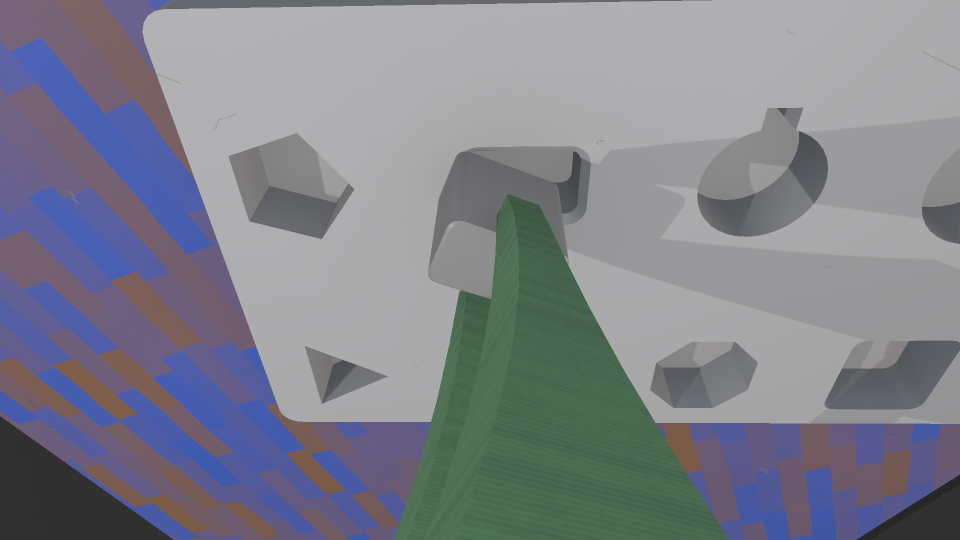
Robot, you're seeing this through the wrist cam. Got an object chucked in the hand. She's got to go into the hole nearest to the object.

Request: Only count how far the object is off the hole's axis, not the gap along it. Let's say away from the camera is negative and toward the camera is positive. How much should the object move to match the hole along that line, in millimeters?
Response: +1.1 mm
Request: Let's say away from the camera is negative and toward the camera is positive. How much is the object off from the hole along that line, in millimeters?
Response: -1.1 mm
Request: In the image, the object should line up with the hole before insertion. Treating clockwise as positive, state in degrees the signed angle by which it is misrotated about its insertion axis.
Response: +23°
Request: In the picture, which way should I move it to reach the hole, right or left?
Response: right
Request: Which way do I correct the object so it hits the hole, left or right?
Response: right
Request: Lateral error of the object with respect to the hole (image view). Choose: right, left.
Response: Left
